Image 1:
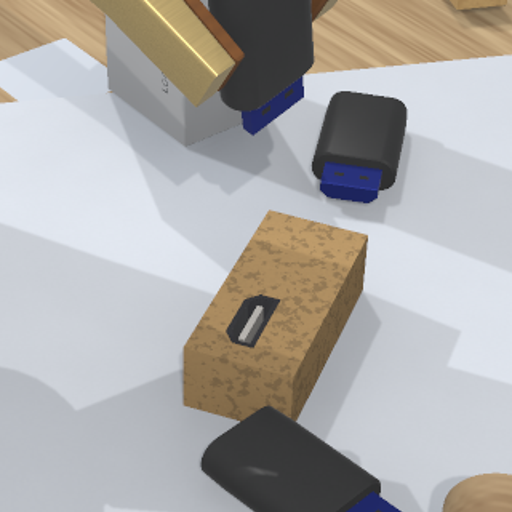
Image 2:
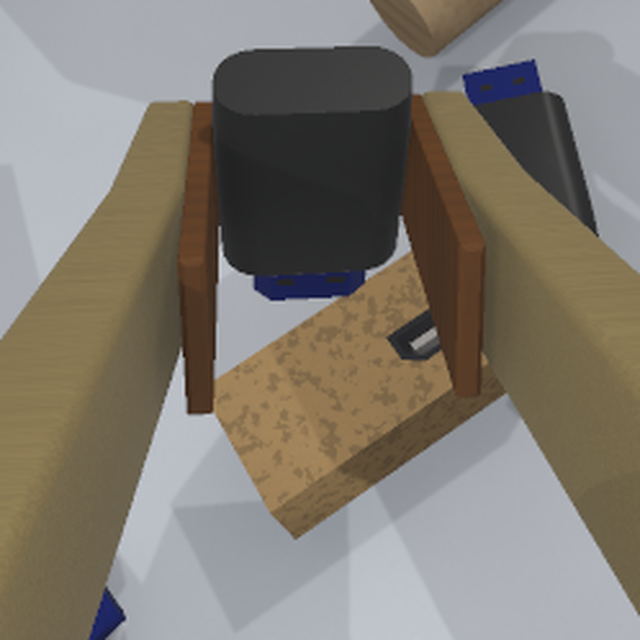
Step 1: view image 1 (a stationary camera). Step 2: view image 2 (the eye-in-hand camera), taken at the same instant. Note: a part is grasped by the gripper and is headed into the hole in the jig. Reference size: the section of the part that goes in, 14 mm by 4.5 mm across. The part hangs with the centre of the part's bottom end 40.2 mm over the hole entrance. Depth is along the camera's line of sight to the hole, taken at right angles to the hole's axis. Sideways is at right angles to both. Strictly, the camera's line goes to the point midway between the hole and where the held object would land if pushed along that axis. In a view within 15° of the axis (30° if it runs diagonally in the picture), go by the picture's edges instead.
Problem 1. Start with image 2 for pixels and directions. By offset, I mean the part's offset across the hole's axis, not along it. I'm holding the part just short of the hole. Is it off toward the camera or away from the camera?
It's off toward the camera.

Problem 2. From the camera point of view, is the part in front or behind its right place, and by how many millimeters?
In front, 6 mm

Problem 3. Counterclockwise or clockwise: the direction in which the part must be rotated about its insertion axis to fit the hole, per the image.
counterclockwise

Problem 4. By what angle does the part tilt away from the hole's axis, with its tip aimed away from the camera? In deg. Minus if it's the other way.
-2

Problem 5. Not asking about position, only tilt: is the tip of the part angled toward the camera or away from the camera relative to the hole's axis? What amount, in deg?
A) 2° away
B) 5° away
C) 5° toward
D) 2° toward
D

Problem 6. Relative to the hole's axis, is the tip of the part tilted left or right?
Left

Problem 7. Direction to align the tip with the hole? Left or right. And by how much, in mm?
Right, 15 mm

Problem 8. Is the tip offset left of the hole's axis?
Yes

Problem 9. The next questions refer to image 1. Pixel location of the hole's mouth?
(251, 319)

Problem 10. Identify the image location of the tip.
(270, 111)

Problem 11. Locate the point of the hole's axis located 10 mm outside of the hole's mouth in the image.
(252, 281)

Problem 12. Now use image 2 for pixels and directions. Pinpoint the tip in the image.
(309, 284)

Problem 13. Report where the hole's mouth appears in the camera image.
(441, 324)

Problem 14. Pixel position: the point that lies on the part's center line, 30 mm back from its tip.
(312, 131)

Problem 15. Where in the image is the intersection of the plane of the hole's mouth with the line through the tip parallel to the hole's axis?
(368, 395)

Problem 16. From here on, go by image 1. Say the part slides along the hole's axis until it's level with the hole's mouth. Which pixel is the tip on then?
(263, 272)
